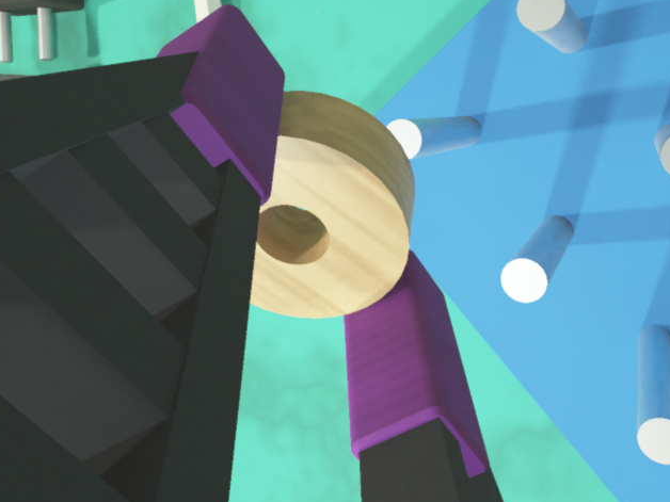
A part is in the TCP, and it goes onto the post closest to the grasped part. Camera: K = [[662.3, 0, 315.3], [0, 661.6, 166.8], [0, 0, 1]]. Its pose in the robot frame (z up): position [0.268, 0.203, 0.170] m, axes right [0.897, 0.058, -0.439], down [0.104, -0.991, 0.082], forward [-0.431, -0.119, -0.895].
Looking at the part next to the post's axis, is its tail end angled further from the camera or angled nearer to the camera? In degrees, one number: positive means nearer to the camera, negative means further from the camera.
7
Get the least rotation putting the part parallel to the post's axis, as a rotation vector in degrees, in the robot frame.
[-29, -14, 0]
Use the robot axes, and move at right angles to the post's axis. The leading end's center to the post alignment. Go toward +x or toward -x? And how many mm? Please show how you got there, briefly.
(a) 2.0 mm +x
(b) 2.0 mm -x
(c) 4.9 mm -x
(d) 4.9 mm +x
Move toward the bottom of the picture ≈ -3.5 mm, along [0.26, -0.97, 0.00]
Move further from the camera ≈ 4.1 mm, along [-0.97, -0.26, 0.00]
x: -3.5 × 0.26 + 4.1 × -0.97 = -4.9 mm
Answer: c
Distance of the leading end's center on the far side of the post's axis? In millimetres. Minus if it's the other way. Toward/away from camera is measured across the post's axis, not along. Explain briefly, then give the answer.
Leading end at (309, 183), post at (401, 140)
Gap along the axis ≈ 45.0 mm
Pushed straight on, it lands at (427, 155)
Its miss has a component of 23.1 px nearer to the camera
Scale that way ≈ 5.61 px/mm
Offset = 23.1 / 5.61 = 4.1 mm
Answer: -4.1
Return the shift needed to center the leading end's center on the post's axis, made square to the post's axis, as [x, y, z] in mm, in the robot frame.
[-4.9, 2.3, 0.0]
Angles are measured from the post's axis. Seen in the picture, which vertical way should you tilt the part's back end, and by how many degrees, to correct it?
Up, 31°
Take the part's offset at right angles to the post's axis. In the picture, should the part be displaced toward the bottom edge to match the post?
No
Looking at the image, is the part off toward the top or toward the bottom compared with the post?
It's off toward the bottom of the image.
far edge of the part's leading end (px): (219, 203)
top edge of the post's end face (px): (397, 119)
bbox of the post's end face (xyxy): [382, 119, 421, 160]
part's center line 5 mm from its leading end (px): (299, 211)
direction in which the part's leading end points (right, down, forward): [0.19, -0.56, 0.80]
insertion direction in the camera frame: [0.44, -0.08, 0.89]
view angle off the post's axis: 19 deg
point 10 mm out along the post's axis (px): (381, 142)
